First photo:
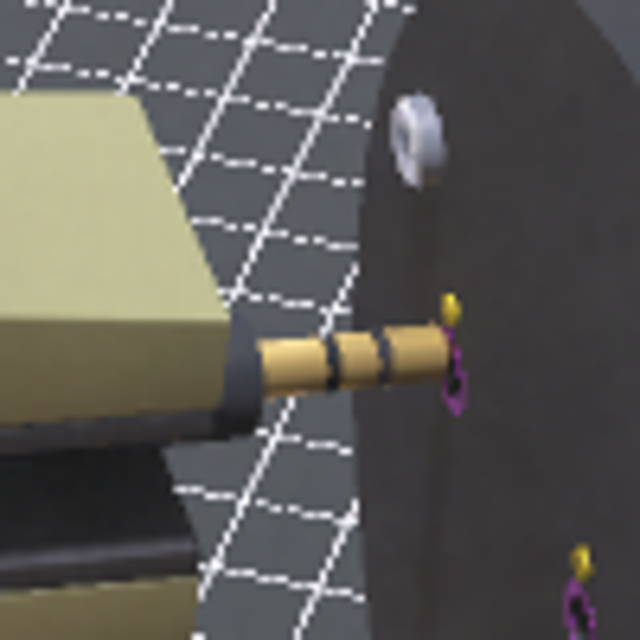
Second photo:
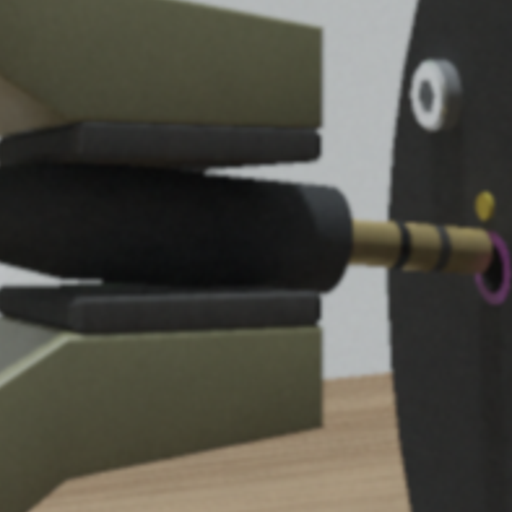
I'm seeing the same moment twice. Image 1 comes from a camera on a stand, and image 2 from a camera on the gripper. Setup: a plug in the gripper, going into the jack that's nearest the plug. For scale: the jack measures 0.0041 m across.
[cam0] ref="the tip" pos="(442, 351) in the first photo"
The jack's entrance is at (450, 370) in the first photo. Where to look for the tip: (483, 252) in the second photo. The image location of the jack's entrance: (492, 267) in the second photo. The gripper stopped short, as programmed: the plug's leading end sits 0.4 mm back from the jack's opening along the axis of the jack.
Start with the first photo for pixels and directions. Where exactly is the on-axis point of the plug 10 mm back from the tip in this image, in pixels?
(296, 367)
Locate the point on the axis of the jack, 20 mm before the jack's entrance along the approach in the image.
(141, 426)
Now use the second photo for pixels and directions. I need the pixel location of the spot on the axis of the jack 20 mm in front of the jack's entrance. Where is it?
(247, 297)
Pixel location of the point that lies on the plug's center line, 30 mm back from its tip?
(112, 222)
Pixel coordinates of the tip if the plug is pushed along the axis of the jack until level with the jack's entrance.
(487, 252)
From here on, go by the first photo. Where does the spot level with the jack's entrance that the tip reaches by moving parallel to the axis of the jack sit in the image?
(448, 350)
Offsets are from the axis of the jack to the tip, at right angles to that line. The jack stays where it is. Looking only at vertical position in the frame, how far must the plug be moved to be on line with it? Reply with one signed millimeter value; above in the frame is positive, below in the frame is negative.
-1.3 mm
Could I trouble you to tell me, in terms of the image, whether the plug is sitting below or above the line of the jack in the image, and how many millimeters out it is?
Above, 1.3 mm
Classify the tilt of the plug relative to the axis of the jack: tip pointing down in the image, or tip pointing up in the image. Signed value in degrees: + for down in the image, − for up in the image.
4
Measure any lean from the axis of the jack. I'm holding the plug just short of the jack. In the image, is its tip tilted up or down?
Down
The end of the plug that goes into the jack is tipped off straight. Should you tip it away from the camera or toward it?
toward
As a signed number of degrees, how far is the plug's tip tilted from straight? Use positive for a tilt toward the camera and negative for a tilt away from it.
-11°
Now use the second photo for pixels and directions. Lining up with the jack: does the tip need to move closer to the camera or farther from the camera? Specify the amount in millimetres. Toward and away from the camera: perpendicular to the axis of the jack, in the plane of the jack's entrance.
closer, 0.4 mm
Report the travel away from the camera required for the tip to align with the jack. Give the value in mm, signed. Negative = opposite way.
-0.4
